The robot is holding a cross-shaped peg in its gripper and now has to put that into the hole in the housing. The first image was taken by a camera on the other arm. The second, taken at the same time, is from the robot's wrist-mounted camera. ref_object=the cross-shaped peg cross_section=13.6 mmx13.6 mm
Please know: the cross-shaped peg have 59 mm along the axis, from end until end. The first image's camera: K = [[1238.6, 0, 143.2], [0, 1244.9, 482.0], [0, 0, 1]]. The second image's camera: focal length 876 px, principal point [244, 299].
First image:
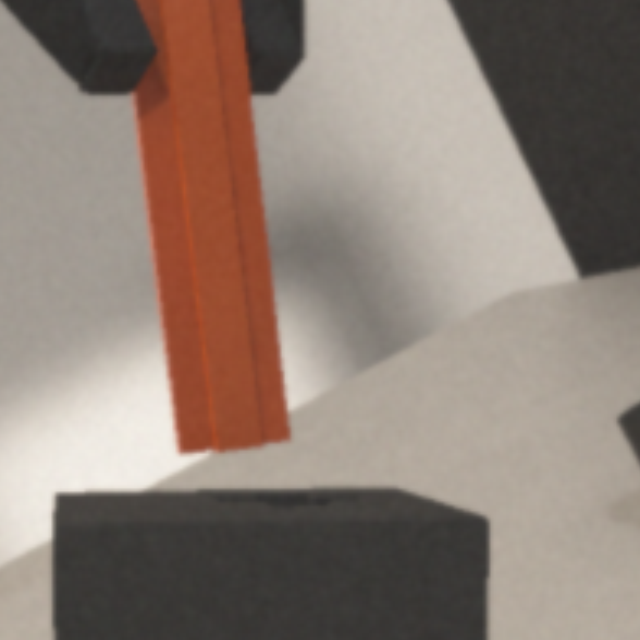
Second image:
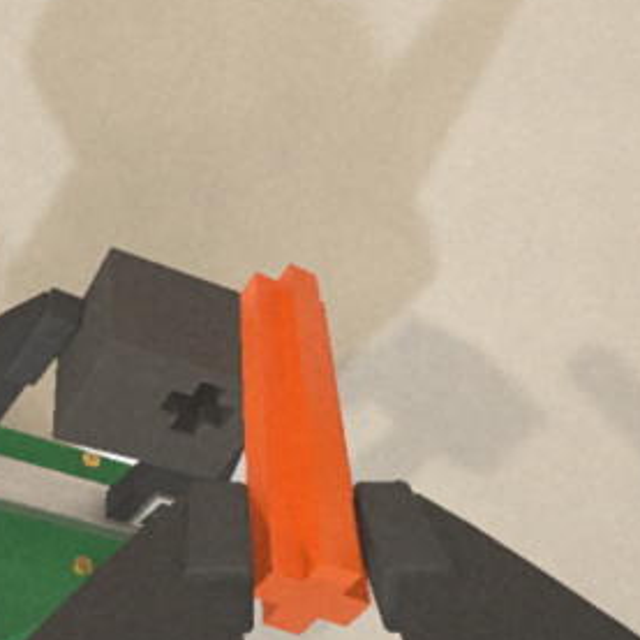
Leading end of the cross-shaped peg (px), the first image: [233, 446]
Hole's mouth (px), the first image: [291, 498]
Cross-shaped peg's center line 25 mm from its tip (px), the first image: [207, 240]
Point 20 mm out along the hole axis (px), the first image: [292, 287]
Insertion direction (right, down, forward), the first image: [0.01, 1.00, 0.08]
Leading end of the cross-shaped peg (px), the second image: [282, 297]
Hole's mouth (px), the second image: [198, 410]
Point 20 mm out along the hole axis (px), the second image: [208, 493]
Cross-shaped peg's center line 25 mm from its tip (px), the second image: [291, 398]
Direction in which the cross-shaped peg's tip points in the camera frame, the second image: [-0.02, -0.60, 0.80]
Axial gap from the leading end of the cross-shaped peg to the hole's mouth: 3 mm
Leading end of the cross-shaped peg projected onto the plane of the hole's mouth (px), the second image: [279, 286]
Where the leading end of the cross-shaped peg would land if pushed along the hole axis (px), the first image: [233, 472]
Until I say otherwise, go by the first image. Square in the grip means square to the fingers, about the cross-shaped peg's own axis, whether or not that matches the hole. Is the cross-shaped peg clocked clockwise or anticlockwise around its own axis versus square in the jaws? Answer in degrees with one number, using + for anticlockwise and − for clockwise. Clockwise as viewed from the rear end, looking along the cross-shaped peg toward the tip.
-29
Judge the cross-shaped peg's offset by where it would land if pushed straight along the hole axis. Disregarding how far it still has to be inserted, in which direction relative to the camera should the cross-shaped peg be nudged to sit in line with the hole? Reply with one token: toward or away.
toward
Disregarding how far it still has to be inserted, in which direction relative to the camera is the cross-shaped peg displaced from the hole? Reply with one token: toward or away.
away
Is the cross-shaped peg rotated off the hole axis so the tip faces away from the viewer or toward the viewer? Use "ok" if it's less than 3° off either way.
ok
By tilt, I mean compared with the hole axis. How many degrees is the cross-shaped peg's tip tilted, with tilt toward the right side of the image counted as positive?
7°
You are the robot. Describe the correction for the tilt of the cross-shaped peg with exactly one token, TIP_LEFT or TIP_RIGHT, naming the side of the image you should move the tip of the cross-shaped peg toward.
TIP_LEFT
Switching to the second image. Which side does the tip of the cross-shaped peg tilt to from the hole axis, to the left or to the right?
Right
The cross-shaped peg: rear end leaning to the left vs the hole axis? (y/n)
Yes
